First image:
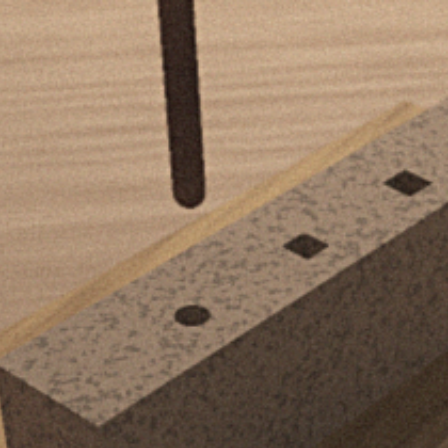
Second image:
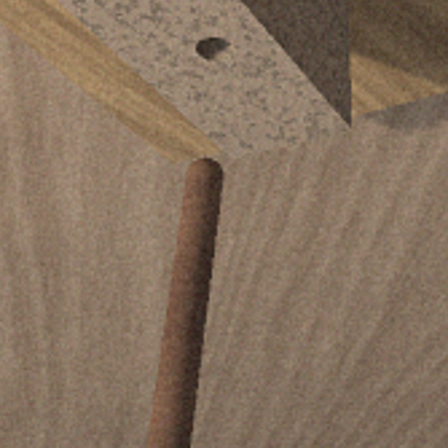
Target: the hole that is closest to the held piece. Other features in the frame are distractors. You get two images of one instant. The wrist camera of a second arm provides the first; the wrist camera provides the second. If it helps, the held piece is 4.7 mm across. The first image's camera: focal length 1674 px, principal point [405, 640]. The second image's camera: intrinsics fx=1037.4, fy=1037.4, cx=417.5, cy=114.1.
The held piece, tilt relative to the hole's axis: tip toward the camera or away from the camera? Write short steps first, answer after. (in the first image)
If it were straight, the held piece would be seen about 58° from end-on
It's seen about 61° from end-on
Its back end leans 61 - 58 = 3° away from the camera, so its tip points toward the camera
Answer: Toward
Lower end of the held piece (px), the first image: [190, 206]
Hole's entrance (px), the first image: [192, 315]
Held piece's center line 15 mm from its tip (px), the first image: [183, 104]
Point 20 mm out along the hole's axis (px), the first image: [186, 195]
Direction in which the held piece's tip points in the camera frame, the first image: [-0.02, 0.73, 0.69]
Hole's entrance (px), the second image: [215, 49]
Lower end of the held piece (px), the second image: [207, 160]
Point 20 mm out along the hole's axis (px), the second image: [206, 174]
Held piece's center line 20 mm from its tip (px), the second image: [187, 305]
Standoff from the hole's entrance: 18.2 mm
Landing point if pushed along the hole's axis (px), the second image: [215, 47]
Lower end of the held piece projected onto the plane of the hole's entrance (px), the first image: [195, 315]
